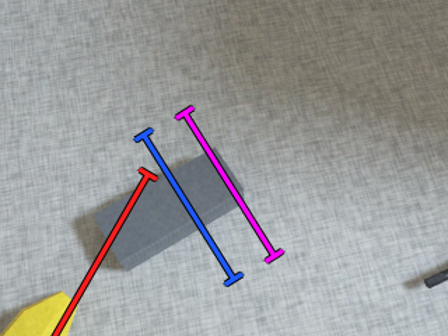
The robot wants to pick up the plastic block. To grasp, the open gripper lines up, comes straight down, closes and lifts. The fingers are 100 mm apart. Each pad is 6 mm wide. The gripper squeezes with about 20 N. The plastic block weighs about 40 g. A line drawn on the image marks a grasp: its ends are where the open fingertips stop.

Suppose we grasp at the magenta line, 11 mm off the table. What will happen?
It's held firmly, and lifts cleanly.
